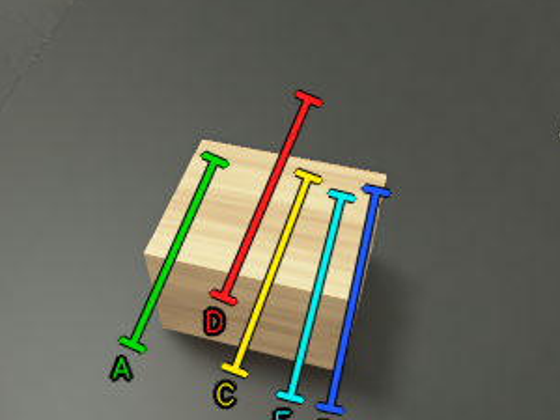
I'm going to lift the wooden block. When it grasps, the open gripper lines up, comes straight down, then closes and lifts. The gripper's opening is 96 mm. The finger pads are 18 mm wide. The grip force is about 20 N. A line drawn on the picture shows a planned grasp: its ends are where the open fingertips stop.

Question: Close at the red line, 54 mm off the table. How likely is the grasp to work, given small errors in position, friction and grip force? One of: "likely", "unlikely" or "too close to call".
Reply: unlikely
